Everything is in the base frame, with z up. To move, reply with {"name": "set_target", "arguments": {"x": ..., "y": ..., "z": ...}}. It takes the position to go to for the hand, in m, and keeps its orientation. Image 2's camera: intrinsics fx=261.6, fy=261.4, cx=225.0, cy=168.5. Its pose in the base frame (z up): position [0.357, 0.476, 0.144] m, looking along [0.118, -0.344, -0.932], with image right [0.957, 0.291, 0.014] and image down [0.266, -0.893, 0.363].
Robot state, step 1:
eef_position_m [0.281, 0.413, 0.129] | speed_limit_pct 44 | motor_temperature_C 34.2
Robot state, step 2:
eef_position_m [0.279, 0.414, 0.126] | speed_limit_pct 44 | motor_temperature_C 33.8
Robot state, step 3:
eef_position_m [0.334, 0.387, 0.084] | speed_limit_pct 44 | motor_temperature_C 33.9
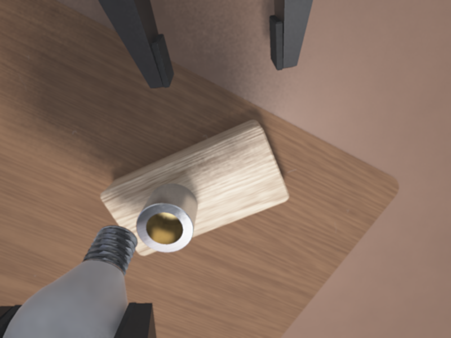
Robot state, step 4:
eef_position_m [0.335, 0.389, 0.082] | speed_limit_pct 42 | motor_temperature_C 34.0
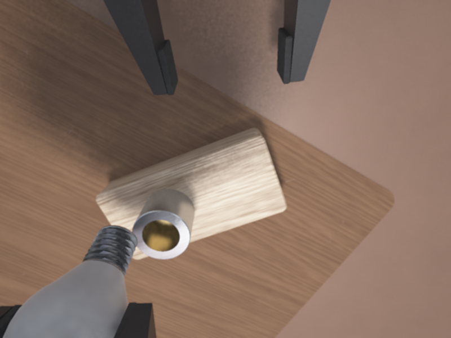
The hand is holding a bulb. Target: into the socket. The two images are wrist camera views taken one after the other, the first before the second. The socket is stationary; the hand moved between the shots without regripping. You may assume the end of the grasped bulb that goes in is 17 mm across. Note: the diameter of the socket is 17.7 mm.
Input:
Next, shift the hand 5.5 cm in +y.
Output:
{"name": "set_target", "arguments": {"x": 0.335, "y": 0.444, "z": 0.082}}

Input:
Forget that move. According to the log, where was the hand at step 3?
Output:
[0.334, 0.387, 0.084]
